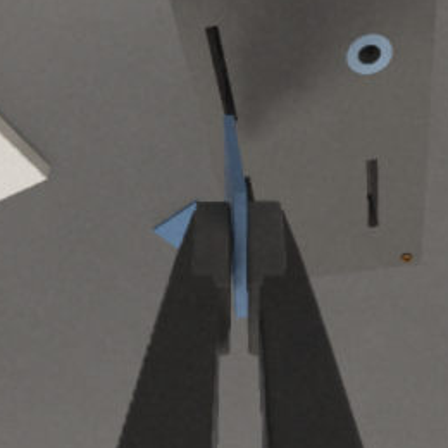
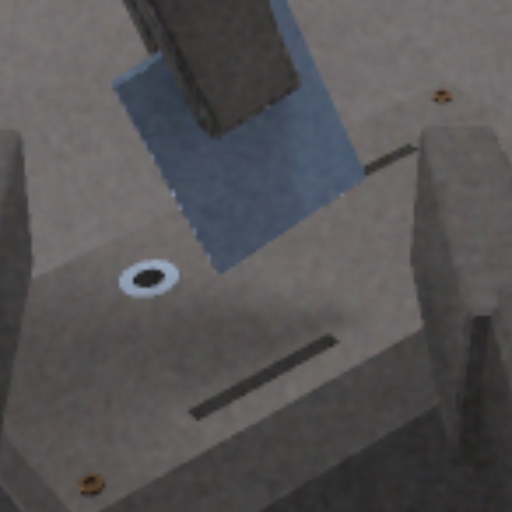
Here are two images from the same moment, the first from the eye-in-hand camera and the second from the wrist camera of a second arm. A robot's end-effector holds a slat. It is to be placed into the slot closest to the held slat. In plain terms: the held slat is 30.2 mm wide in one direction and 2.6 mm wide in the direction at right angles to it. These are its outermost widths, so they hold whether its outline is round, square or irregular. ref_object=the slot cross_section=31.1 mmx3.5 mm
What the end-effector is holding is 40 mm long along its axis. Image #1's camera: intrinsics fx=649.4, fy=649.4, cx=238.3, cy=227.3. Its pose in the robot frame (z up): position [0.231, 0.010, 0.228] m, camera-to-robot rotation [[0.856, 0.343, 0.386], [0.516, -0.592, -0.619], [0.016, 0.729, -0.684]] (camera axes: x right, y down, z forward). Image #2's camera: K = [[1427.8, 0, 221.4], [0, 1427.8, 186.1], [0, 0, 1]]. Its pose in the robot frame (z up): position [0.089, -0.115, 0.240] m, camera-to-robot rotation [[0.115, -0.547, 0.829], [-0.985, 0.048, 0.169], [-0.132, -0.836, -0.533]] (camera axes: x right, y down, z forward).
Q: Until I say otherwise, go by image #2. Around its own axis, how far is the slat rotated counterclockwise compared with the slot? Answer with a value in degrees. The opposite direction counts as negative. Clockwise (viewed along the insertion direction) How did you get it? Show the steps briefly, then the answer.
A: Across its leading end, its midline runs from (216, 272) to (363, 175)
Matched to the slot, that would run from (223, 278) to (355, 170)
So it's rolled about 9° clockwise
Answer: -9

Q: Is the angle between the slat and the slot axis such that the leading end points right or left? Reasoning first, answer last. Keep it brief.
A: Leading end at (290, 223)
20 mm back along its center line: (245, 133)
If it were straight, that would be at (277, 122)
The difference has a component of 33.5 px left
At about 6.18 px/mm, that's 33.5 / 6.18 = 5.4 mm
Its rear end leans asin(5.4 / 20) = 16° that way, so its leading end points right
Answer: Right

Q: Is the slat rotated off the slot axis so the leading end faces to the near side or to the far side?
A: Far side

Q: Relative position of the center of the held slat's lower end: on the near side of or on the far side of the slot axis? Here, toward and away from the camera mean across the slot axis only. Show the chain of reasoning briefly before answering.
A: Image #2: leading end at (290, 223), slot at (265, 375)
Image #1: leading end at (229, 171), slot at (222, 77)
Let g be the gap along the axis, d the offset away from image #2's camera, and s the offset to the right in image #2
s ≈ 8.0 mm
In image #2 it looks 24.7 mm out along the axis: 0.77 g + 0.64 d - 0.01 s = 24.7
In image #1 it looks 1.8 mm across the axis (right is positive): 0.94 d - 0.35 s = 1.8
Solving: g = 28.1 mm, d = 4.9 mm
Answer: Far side
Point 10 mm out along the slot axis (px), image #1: (222, 98)
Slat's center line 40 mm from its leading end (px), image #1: (240, 258)
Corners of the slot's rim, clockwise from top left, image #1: (204, 27), (218, 25), (238, 121), (226, 122)
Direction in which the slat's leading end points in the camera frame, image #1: [-0.07, -0.52, 0.85]
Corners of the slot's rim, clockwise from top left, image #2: (186, 411), (328, 333), (340, 342), (197, 421)
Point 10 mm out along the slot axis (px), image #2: (258, 331)
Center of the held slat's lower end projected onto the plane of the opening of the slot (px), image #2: (307, 352)
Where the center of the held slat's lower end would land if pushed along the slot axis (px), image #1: (228, 104)

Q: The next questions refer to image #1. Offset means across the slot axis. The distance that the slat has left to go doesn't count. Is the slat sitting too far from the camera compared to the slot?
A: Yes

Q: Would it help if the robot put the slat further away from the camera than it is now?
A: No

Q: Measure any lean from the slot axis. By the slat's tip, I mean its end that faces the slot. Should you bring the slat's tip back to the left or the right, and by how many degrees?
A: The right, 3°

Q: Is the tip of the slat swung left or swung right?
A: It's swung left.
